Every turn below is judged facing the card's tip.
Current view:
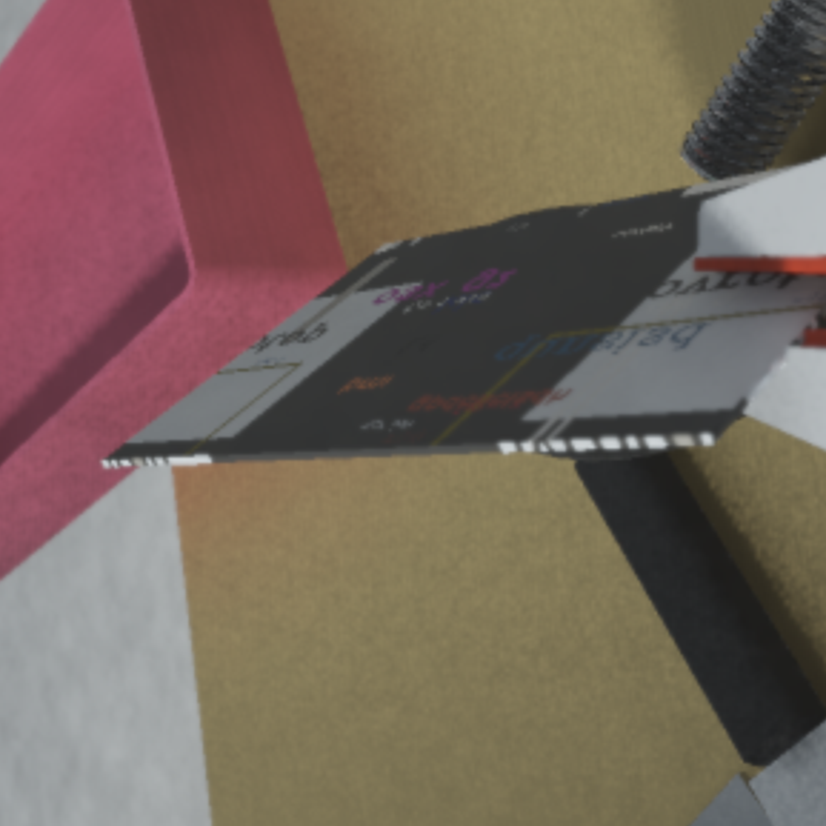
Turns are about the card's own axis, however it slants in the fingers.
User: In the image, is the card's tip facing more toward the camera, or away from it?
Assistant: Away

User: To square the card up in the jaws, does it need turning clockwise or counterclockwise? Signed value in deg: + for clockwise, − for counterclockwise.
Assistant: -30.6

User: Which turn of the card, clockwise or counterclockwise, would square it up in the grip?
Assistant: Counterclockwise
